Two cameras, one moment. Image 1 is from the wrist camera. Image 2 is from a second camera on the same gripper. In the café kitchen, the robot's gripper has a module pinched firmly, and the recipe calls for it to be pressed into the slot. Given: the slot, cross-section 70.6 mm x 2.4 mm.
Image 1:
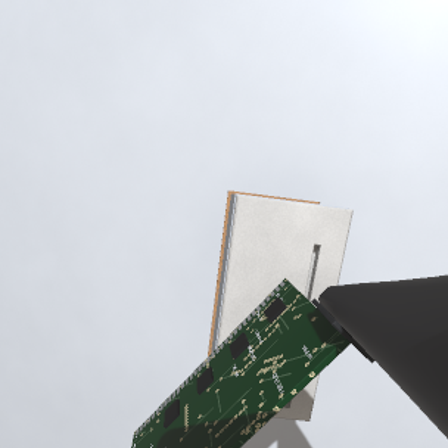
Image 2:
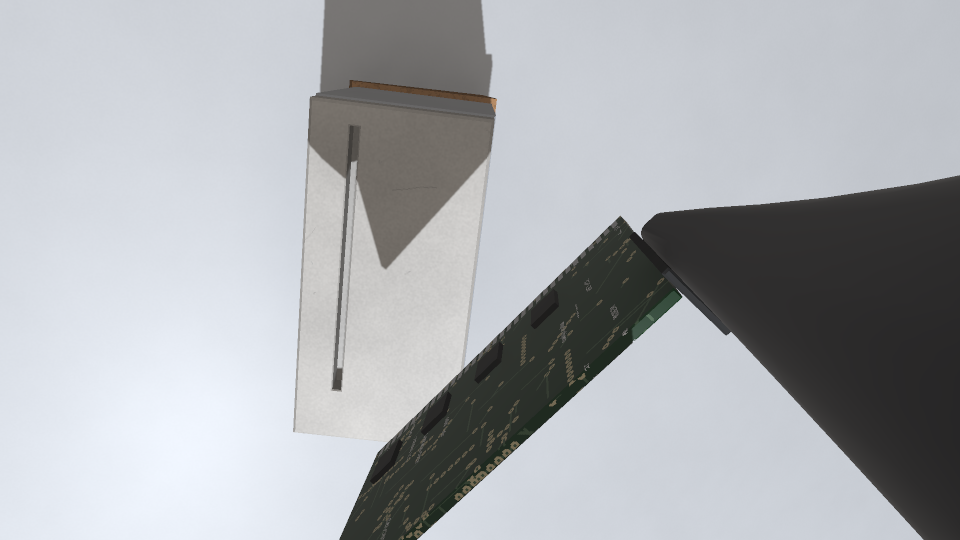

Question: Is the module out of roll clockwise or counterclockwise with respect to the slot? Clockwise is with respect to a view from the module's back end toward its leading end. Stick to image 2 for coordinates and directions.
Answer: clockwise
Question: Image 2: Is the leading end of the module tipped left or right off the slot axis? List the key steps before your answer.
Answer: Leading end at (494, 343)
50 mm back along its center line: (472, 479)
If it were straight, that would be at (504, 494)
The difference has a component of 34.5 px left
At about 7.72 px/mm, that's 34.5 / 7.72 = 4.5 mm
Its back end leans asin(4.5 / 50) = 5° that way, so its leading end points right
Answer: right
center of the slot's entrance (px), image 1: (301, 331)
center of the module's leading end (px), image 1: (208, 359)
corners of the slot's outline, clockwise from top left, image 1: (314, 246), (320, 247), (290, 407), (284, 406)
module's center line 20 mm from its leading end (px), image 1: (212, 390)
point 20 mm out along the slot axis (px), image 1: (311, 347)
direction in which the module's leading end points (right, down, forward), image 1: [-0.08, -0.32, 0.94]
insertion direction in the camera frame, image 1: [0.00, -0.28, 0.96]
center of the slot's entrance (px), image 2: (344, 265)
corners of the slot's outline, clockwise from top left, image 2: (349, 128), (359, 129), (340, 388), (332, 387)
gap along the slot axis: 42.1 mm
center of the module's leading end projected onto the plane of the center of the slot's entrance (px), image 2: (490, 280)
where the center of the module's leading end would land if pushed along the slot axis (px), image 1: (210, 322)
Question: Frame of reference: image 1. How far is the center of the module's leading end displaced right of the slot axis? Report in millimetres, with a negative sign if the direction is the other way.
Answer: -34.7
